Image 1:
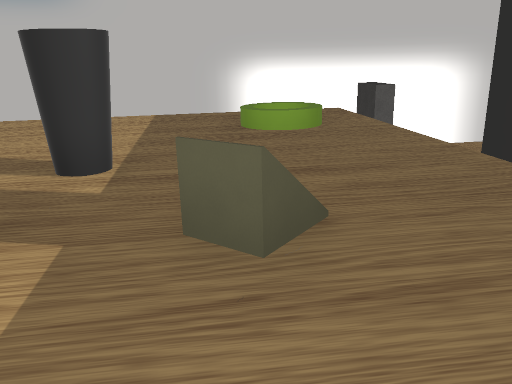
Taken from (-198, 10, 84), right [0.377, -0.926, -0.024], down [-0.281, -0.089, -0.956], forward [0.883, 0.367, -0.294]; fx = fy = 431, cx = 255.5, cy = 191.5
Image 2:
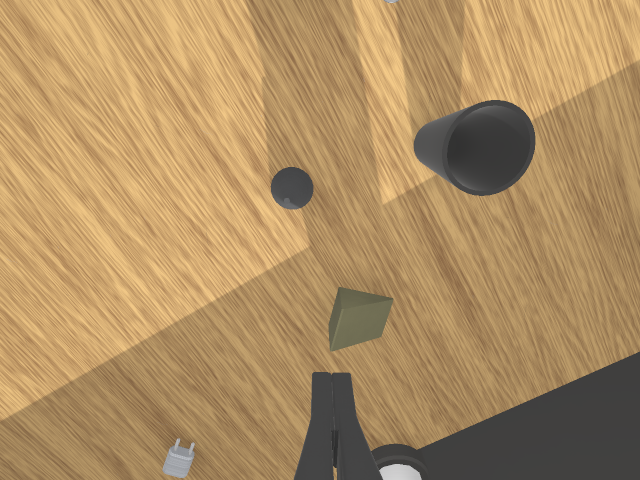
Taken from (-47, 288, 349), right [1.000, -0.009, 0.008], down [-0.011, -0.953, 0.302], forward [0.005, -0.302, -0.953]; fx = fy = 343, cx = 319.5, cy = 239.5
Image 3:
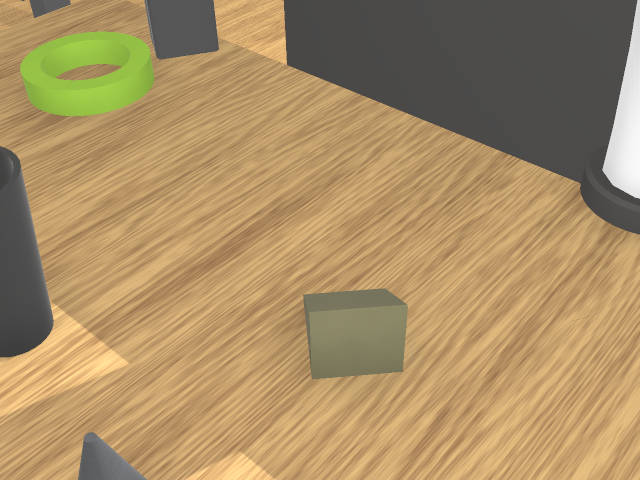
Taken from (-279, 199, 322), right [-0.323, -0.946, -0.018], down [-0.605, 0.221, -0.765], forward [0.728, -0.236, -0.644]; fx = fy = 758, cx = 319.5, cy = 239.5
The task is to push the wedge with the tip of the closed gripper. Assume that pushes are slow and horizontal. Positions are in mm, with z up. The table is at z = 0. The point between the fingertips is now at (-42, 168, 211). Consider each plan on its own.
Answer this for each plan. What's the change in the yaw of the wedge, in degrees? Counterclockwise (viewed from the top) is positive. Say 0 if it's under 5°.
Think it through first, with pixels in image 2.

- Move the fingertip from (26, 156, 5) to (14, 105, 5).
Center of mass: (353, 317)
Path: (387, 259) to (373, 302)
Looking along the push, its line passes 20 mm left of the center of mass.
Pushing on the left turns it clockwise.
Answer: -20

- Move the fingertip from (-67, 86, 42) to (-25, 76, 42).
Center of mass: (353, 317)
Path: (299, 337) to (340, 345)
Looking along the push, its line passes 21 mm right of the center of mass.
Pushing on the right turns it counterclockwise.
Answer: 24

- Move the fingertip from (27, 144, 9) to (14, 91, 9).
Center of mass: (353, 317)
Path: (388, 271) to (374, 315)
Looking along the push, its line passes 23 mm left of the center of mass.
Pushing on the left turns it clockwise.
Answer: -39

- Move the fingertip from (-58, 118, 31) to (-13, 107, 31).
Center of mass: (353, 317)
Path: (308, 303) to (351, 312)
Looking along the push, its line passes 13 mm left of the center of mass.
Pushing on the left turns it clockwise.
Answer: -15

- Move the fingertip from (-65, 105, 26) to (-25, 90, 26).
Center of mass: (353, 317)
Path: (301, 312) to (339, 325)
Looking along the push, its line passes 9 mm right of the center of mass.
Pushing on the right turns it counterclockwise.
Answer: 12
